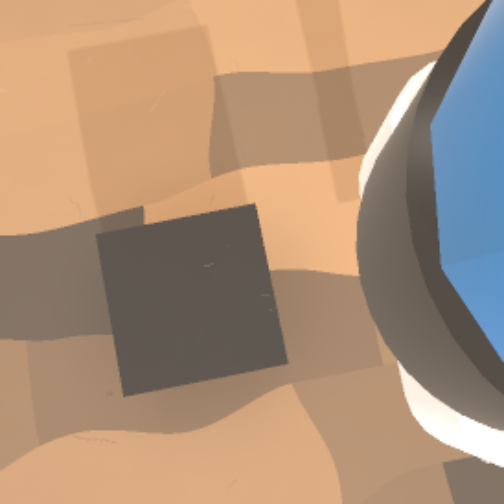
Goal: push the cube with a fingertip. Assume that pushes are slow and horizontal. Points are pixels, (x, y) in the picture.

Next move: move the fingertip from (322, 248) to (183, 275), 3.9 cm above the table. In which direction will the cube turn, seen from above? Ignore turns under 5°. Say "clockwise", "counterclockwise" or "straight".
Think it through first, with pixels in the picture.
In the picture, it goes mostly left.
The center of mass is at (196, 304).
The push's line passes above the center of mass.
Pushing left, above the center of mass, turns it counterclockwise.
Answer: counterclockwise
